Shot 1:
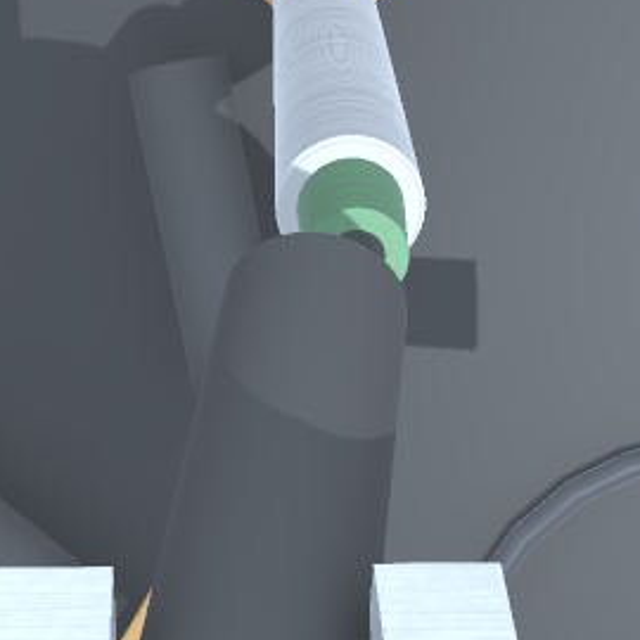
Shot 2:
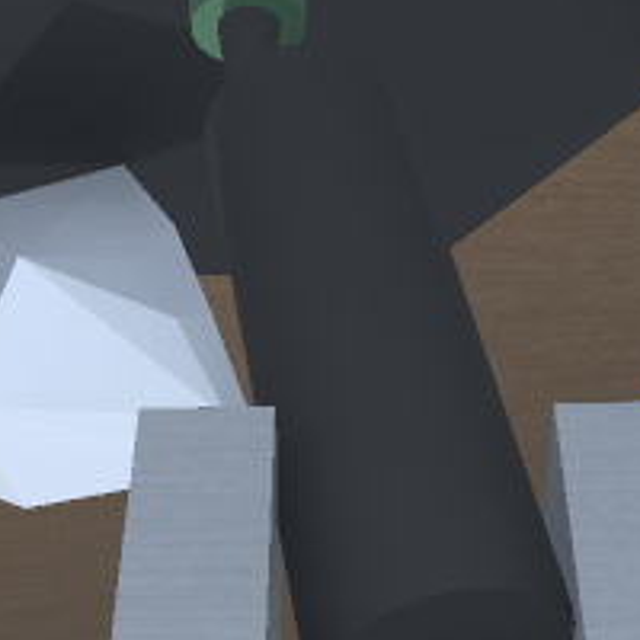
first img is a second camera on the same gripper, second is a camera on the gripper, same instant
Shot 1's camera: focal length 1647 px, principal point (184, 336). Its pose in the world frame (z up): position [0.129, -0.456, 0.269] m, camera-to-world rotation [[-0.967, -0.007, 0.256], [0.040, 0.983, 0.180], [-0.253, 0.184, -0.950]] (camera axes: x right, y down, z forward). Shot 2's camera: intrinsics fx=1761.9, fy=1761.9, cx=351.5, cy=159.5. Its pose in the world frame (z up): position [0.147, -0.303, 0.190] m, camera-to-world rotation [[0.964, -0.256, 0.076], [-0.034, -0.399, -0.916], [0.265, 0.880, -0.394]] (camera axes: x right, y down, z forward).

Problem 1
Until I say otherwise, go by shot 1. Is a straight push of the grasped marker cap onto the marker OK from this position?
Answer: Not yet. Swing the grasped marker cap's back end 9 degrees to the right and 14 degrees toward the viewer, pivoting on its leading end. Shift the grasped marker cap 4 mm to the right. Then slide it straight on.
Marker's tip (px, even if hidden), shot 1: (361, 293)
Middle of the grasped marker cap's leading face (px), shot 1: (315, 305)
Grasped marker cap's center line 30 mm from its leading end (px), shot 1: (272, 555)
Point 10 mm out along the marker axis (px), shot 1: (367, 340)
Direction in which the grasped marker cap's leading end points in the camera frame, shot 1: [0.16, -0.62, 0.77]
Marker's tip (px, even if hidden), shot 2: (251, 105)
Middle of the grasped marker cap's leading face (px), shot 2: (302, 122)
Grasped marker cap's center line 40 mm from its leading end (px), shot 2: (400, 492)
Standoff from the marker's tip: 2 mm
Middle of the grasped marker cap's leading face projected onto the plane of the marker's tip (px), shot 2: (301, 101)
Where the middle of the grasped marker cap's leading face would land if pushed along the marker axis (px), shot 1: (314, 295)

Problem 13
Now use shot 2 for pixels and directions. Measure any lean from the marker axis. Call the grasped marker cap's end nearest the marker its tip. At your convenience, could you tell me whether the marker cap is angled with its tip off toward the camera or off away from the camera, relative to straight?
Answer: Away

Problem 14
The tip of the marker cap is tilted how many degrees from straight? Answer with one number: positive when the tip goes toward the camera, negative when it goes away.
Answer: -15°
